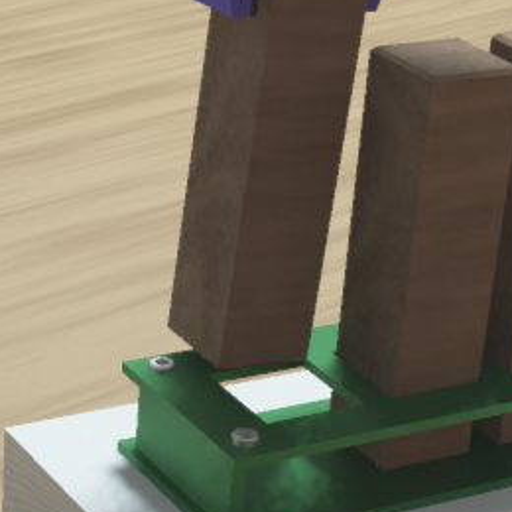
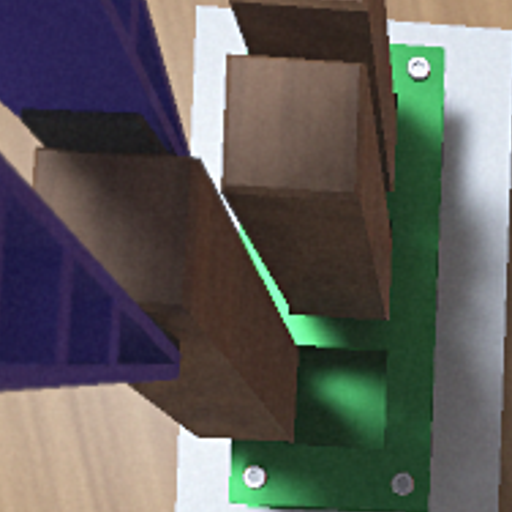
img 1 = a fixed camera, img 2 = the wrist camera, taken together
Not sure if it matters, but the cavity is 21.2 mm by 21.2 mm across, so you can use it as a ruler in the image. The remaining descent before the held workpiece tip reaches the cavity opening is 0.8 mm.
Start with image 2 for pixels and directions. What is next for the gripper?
Swing the held workpiece's top 4 deg down in the image, pivoting on its lower end. Shift the held workpiece 0.018 m right. Then push it straight in.
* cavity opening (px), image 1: [286, 389]
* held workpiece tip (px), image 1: [236, 346]
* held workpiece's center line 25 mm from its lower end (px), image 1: [254, 225]
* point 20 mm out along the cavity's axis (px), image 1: [296, 291]
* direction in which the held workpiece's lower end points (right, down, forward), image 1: [-0.13, 0.90, 0.42]
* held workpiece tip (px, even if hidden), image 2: [248, 393]
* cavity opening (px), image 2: [335, 396]
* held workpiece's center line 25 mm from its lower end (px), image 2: [219, 358]
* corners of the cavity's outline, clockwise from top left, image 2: [287, 344], [387, 349], [383, 449], [283, 444]
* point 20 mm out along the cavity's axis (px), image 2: [323, 377]
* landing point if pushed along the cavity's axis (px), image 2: [249, 394]
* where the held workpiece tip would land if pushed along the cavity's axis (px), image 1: [235, 350]

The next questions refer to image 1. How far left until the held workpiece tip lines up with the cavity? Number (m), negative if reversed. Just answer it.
-0.010

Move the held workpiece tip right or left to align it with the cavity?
right

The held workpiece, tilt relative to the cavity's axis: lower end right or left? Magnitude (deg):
3 deg left

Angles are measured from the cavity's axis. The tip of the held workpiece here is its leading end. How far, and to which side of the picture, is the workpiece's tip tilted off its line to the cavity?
3° to the left
